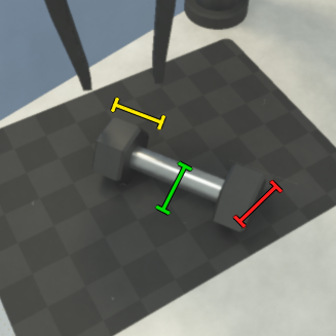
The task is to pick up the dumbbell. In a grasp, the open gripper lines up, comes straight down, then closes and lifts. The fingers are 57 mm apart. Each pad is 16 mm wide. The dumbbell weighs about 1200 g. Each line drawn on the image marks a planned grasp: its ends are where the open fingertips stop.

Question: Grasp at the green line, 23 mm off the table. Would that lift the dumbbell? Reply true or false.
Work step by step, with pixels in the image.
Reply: Open fingertips: (162, 210) and (185, 166)
Way in: clear.
The fingers overlap it by 19 mm from their tips.
Width at the pads: 24 mm
Once gripped, the pads press on it head-on.
Weight: about 1200 g
Center of mass: (178, 174), 0 mm horizontally from the middle of where it's gripped
The pads can hold that.
Answer: true
